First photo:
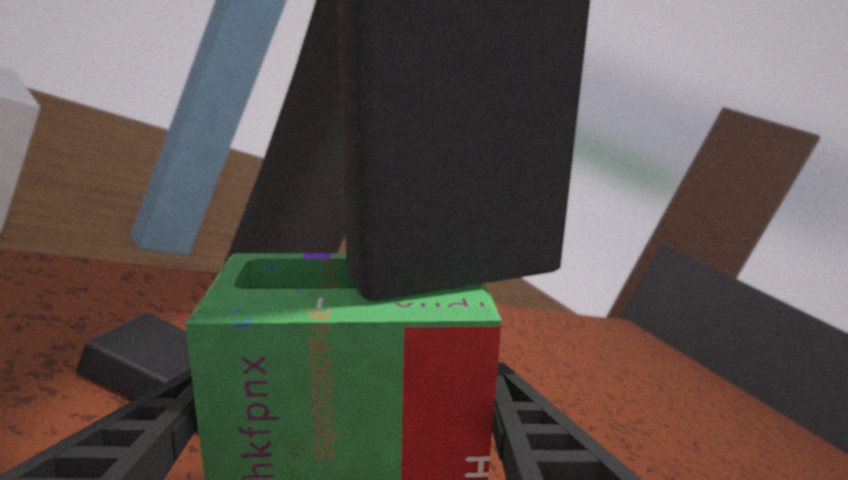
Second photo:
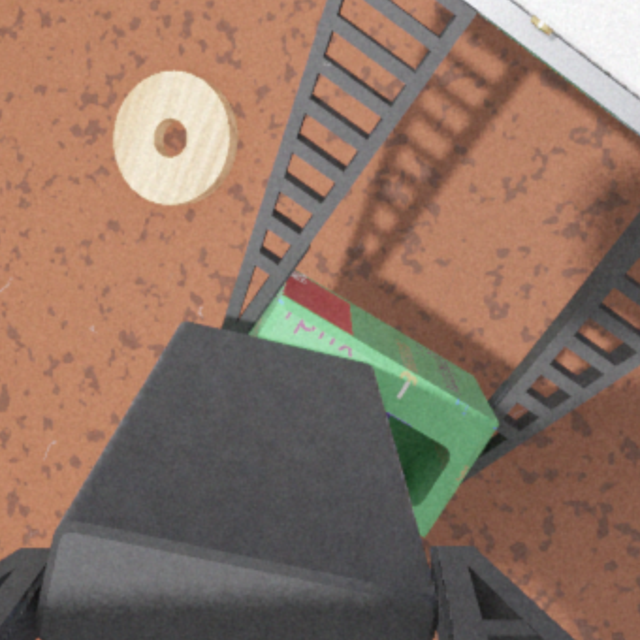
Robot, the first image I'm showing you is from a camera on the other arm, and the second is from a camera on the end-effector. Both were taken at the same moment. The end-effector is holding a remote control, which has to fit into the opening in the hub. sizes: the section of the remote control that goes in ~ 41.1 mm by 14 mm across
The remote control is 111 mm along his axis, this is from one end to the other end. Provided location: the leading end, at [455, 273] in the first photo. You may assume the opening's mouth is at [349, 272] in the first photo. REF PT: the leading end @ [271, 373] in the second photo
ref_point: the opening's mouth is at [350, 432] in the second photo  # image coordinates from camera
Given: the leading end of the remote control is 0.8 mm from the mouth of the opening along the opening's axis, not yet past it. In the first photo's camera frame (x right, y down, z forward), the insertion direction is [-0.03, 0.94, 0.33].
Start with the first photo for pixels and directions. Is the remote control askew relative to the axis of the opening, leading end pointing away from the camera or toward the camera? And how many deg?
away, 1.3°

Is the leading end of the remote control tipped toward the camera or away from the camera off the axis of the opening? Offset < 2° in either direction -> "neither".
neither

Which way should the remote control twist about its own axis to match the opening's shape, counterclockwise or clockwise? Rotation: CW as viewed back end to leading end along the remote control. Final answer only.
clockwise

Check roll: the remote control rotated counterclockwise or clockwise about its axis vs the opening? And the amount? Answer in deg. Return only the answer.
counterclockwise, 17.4°

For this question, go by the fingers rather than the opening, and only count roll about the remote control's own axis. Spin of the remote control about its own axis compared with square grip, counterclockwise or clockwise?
clockwise

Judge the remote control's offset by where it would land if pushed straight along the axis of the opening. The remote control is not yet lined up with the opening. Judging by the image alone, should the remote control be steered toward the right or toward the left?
Toward the left

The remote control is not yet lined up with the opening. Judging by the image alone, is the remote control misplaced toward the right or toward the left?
Toward the right

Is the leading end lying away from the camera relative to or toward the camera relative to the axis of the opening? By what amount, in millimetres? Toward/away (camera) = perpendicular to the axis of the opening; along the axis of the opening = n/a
toward, 1.5 mm

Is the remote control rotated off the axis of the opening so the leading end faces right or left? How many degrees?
right, 0.8°
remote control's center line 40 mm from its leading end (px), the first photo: [464, 59]
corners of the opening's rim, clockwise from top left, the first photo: [247, 258], [451, 258], [461, 288], [230, 289]
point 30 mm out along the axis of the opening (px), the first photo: [347, 118]
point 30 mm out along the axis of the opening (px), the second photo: [353, 481]
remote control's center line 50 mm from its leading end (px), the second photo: [262, 446]
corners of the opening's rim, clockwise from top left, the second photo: [282, 350], [455, 452], [417, 511], [244, 412]
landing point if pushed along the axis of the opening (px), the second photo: [271, 372]
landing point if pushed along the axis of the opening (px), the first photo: [455, 277]

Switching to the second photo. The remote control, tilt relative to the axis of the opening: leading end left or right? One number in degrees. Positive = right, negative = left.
-1.3
